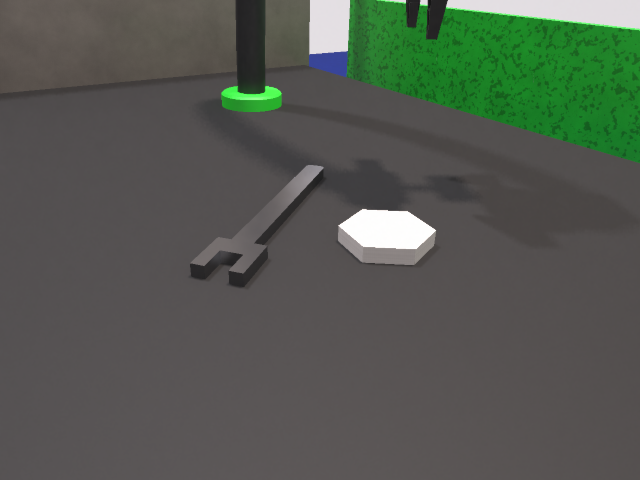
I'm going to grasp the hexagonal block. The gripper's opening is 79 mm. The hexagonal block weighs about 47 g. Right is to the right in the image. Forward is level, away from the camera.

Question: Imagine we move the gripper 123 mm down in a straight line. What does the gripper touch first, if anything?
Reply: Nothing
